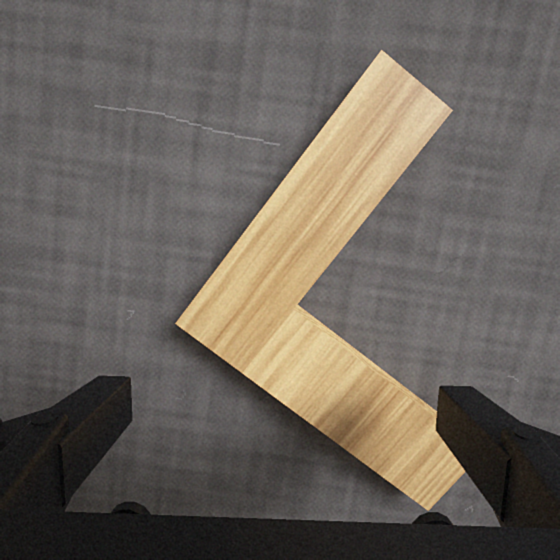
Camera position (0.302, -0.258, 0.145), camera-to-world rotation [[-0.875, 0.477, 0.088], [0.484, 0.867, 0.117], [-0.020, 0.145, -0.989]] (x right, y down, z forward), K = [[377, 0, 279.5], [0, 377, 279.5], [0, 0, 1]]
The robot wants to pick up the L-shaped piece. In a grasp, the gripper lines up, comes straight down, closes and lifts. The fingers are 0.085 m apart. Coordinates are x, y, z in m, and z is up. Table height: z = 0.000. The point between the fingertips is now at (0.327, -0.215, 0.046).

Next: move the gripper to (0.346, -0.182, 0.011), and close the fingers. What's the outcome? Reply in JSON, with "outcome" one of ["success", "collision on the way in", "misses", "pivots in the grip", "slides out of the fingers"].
{"outcome": "collision on the way in"}
